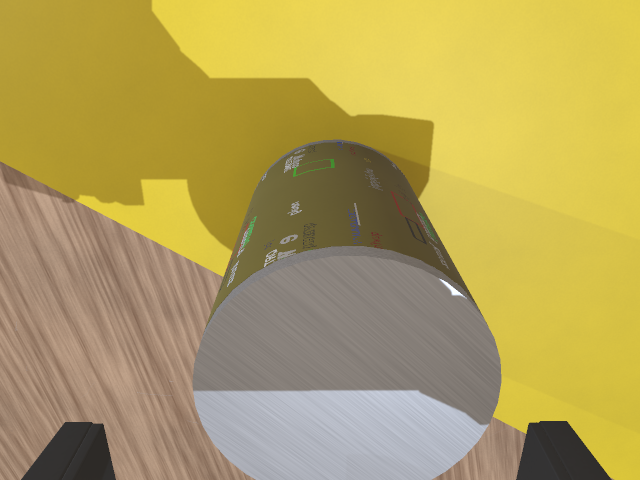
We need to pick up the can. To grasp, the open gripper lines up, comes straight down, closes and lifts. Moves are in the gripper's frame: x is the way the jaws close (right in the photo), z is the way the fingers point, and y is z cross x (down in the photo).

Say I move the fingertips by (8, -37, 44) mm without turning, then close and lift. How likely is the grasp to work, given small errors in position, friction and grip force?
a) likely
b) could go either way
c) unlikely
c

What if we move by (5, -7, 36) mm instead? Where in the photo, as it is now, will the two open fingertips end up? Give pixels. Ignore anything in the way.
(176, 331) and (494, 331)

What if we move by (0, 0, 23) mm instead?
(145, 385) and (486, 384)
